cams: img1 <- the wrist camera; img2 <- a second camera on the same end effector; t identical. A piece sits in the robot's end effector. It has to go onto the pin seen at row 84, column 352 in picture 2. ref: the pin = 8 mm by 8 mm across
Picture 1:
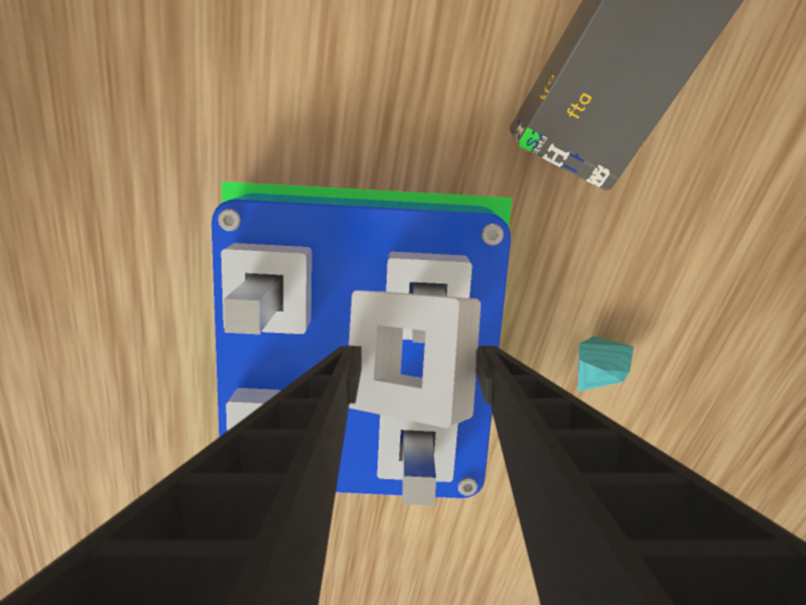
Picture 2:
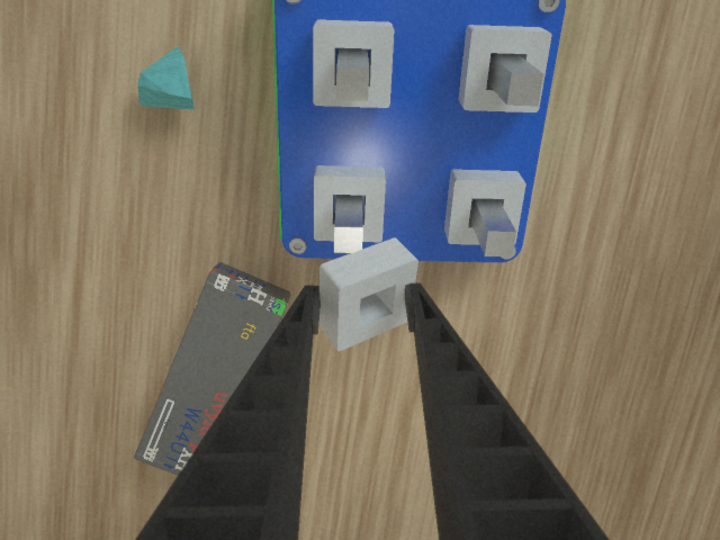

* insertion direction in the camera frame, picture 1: [0.00, -0.27, 0.96]
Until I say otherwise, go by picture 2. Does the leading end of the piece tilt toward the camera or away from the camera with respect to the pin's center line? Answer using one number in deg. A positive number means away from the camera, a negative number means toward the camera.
-15.0
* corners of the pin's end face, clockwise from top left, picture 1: (404,476), (436,477), (434,505), (402,504)
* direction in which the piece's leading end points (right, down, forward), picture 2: [-0.52, -0.59, 0.62]
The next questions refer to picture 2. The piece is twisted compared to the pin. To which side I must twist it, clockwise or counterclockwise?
Clockwise
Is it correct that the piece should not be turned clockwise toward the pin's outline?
No
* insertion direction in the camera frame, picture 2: [-0.01, -0.48, 0.88]
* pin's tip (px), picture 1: (419,491)
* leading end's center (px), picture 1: (424,352)
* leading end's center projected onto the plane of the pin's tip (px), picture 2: (356,245)
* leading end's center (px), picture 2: (357,282)
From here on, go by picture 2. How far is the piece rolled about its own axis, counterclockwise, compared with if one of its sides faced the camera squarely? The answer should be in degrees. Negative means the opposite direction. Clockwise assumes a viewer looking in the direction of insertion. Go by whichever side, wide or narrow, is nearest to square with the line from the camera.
-30.0
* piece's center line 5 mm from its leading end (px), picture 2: (367,294)
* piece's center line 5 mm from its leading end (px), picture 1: (411,354)
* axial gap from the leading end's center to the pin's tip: 20.8 mm
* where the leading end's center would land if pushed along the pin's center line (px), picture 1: (421,319)
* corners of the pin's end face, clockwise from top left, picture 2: (336,67), (369,68), (368,100), (336,99)
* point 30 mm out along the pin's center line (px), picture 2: (352,116)
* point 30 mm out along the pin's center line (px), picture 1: (423,581)
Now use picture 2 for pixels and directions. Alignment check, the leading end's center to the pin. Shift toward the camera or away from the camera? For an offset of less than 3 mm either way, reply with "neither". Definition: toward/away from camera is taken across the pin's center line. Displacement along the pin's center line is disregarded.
toward
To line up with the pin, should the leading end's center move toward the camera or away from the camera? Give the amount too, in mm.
toward, 44.7 mm
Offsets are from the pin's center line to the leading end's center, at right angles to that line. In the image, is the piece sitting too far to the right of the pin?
Yes
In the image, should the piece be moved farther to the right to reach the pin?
No
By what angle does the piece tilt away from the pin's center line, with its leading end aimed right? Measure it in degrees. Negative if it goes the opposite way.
-30.7
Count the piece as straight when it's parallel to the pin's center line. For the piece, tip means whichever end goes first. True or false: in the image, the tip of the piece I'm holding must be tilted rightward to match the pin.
True
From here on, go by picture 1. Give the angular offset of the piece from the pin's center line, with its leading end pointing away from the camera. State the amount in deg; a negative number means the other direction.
17.8
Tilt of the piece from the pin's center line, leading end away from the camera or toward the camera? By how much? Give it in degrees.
away, 17.8°
